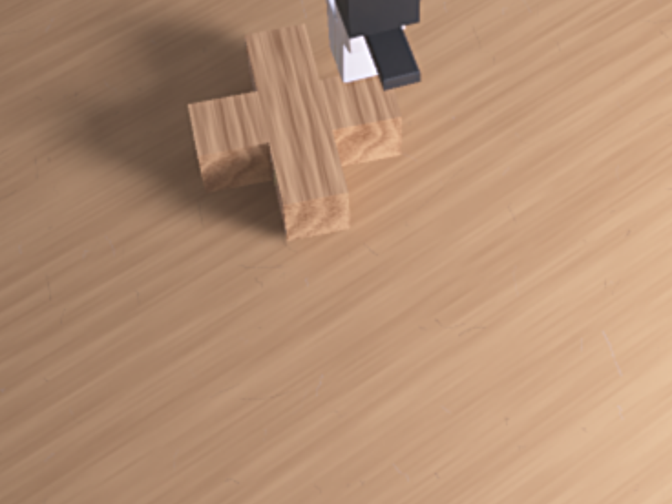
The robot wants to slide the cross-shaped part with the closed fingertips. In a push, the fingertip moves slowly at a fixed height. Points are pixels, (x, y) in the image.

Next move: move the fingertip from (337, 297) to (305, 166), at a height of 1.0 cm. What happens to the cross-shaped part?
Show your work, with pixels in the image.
In the image, it goes mostly up.
The center of mass is at (296, 130). Projected to the push's height, it's at (296, 136).
The push's line passes through the center of mass.
Pushing up, through the center of mass, slides it with almost no turn.
Answer: It slides along with almost no turn.
